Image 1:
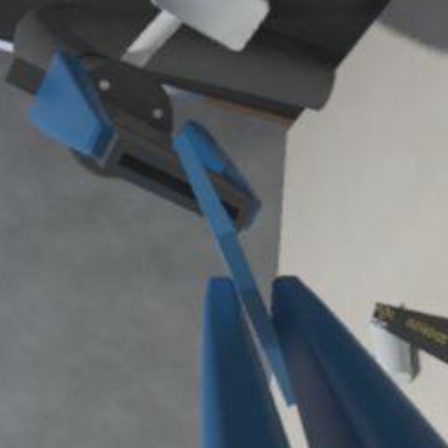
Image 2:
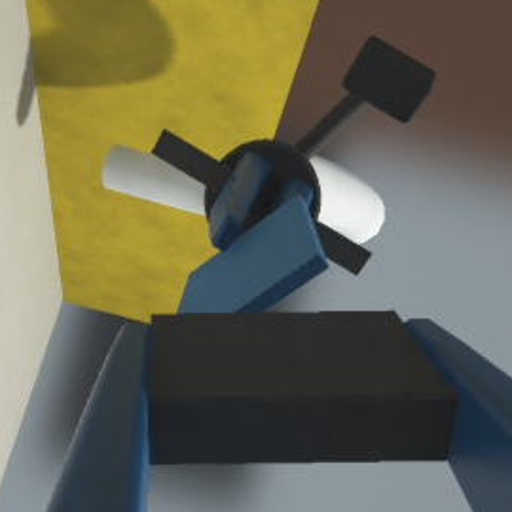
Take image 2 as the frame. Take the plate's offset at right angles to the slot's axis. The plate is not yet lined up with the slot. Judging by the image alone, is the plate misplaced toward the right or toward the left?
Toward the left
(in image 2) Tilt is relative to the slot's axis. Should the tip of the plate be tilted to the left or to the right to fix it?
The tip should be tilted to the right.
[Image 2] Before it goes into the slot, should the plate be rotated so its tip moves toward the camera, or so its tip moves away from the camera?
It should be rotated so its tip moves away from the camera.
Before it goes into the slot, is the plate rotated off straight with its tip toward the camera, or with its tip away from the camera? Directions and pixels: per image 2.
It's rotated with its tip toward the camera.
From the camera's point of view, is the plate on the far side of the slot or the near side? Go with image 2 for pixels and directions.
The near side
